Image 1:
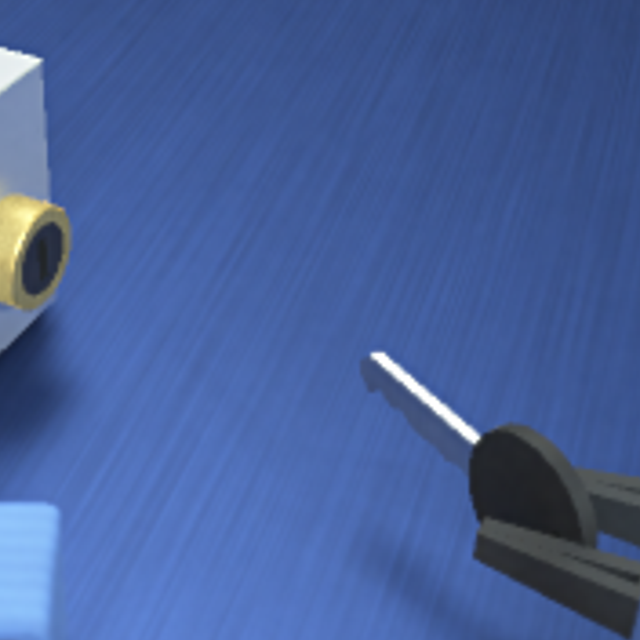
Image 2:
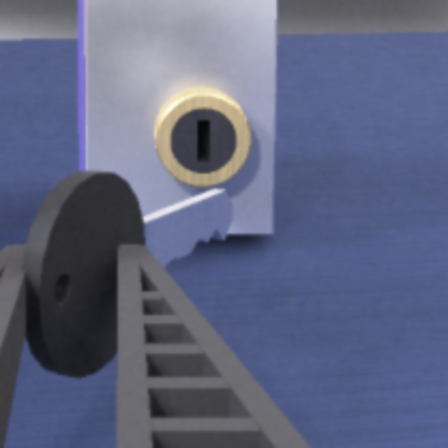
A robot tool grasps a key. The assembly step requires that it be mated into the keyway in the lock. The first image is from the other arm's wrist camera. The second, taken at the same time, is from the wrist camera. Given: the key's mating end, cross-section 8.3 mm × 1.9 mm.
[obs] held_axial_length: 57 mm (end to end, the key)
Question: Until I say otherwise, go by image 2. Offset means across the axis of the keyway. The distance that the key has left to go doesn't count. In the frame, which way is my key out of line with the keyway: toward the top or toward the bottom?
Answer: top
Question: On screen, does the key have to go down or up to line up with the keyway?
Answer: Down
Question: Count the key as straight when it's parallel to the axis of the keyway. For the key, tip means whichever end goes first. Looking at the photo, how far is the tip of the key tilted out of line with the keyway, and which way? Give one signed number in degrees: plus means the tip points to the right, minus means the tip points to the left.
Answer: 30°
